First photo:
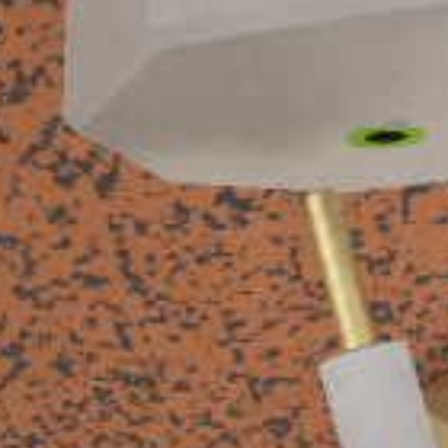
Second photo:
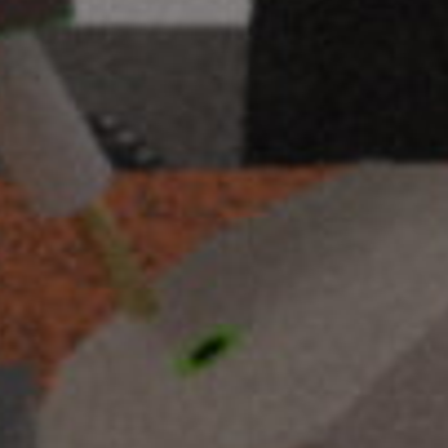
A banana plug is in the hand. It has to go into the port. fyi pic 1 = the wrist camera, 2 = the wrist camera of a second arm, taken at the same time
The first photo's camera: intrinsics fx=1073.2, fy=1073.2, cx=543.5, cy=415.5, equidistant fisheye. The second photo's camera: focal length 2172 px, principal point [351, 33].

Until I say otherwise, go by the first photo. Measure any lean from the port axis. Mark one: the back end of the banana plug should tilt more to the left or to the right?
left

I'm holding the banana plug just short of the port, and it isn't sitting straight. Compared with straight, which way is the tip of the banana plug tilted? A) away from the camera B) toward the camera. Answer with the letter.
A

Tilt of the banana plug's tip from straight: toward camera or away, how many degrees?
Away, 2°

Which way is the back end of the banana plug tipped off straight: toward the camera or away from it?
The back end is tipped toward the camera.

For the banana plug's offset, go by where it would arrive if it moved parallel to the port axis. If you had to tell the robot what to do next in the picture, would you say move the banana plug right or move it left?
I'd say move it right.

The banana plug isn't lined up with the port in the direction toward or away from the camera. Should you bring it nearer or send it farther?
Nearer

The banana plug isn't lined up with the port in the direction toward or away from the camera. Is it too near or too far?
Too far
